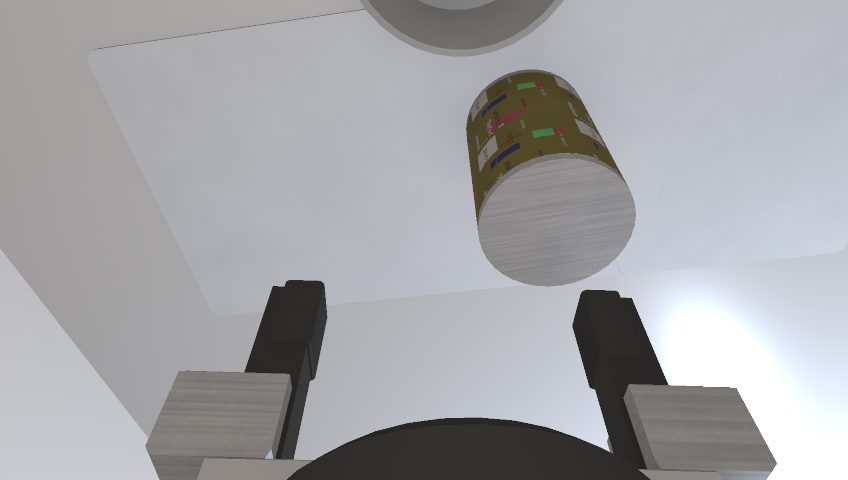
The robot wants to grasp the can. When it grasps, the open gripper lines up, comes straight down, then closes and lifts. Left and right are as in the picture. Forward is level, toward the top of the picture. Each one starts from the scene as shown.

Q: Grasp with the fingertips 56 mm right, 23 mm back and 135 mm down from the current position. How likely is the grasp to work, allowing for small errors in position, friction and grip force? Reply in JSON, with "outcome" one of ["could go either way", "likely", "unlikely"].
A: {"outcome": "unlikely"}

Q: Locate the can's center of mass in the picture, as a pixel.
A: (538, 170)

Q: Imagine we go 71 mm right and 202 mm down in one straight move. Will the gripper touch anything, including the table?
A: Yes

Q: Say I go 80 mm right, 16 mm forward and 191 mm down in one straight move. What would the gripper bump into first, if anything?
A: The pan
